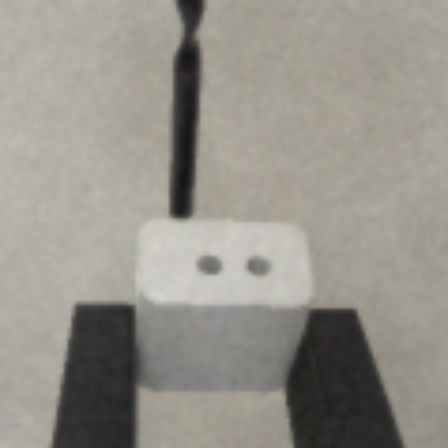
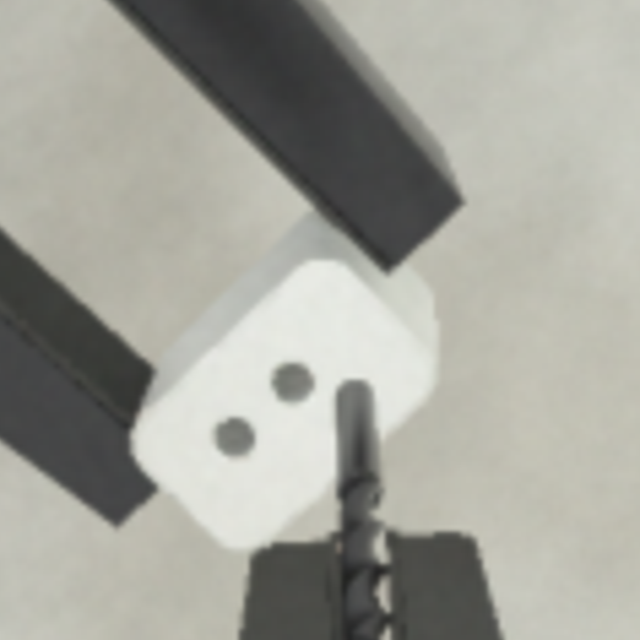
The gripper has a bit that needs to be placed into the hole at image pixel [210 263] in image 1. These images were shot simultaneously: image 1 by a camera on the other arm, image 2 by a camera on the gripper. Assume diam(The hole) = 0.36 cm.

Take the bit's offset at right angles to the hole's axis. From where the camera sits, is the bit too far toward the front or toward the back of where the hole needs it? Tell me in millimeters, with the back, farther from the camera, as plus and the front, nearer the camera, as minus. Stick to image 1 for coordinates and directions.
+2.4 mm
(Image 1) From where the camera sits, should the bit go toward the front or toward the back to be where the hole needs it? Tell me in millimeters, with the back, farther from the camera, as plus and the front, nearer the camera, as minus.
-2.4 mm
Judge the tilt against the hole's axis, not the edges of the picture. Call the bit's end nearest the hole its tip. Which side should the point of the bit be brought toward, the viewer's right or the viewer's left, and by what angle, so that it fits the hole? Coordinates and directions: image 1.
The viewer's left, 2°
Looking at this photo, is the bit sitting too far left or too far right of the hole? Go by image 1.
It's sitting too far left.
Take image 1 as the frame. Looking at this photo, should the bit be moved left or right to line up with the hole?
It should be moved right.
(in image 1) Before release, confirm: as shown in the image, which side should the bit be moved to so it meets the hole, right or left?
Right
